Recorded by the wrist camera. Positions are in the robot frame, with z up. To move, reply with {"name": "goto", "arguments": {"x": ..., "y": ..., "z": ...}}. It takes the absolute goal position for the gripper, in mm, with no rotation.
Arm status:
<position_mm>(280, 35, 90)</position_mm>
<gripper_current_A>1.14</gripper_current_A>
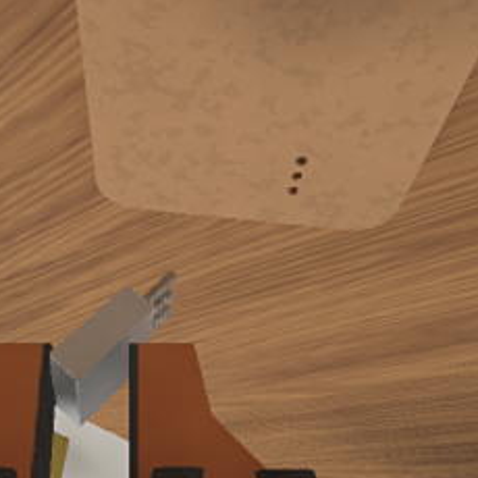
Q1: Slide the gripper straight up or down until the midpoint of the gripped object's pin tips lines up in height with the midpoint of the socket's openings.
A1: {"name": "goto", "arguments": {"x": 280, "y": 35, "z": 50}}
